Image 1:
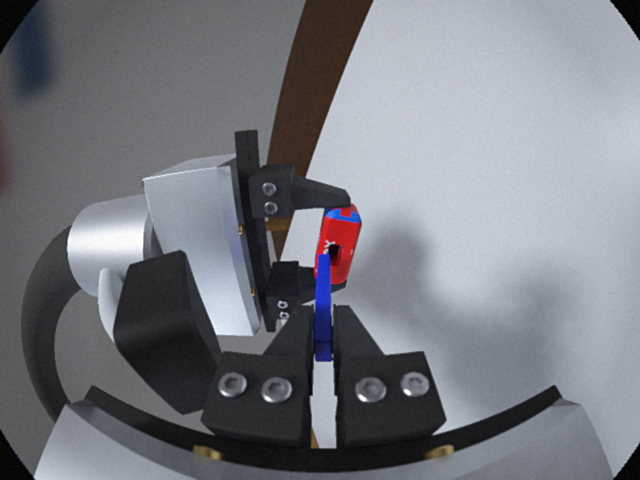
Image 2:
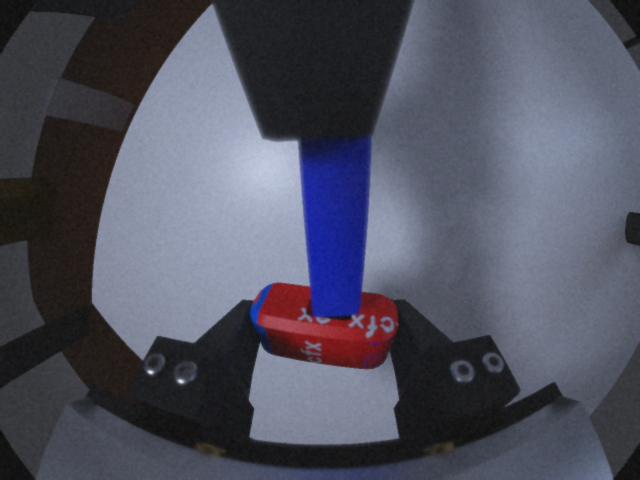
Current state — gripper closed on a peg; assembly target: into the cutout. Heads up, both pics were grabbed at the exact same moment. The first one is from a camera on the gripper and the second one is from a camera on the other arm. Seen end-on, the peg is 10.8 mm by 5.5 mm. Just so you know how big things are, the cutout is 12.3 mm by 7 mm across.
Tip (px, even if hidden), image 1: [324, 263]
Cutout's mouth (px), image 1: [334, 255]
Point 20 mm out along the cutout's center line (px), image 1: [335, 280]
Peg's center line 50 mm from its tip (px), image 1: [323, 351]
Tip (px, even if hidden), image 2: [335, 308]
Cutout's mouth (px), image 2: [329, 308]
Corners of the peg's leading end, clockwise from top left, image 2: [315, 302], [354, 300], [357, 314], [315, 316]
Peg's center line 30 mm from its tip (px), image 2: [334, 185]
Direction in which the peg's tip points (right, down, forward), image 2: [0.03, 0.84, 0.54]
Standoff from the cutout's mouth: 5.3 mm
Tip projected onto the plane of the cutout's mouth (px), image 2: [335, 322]
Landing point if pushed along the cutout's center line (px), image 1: [324, 257]
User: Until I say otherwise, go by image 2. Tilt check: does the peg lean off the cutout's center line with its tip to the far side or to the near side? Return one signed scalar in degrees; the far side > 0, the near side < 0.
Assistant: 1
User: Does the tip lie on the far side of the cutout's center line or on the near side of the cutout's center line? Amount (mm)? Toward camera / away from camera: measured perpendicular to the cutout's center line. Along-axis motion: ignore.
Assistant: Near side, 4.6 mm
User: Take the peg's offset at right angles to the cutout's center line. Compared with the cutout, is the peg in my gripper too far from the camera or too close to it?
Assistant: It's too close to the camera.
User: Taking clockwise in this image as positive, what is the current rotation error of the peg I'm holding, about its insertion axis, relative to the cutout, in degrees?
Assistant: -13°
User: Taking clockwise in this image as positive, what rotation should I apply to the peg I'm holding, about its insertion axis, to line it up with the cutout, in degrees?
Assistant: +13°
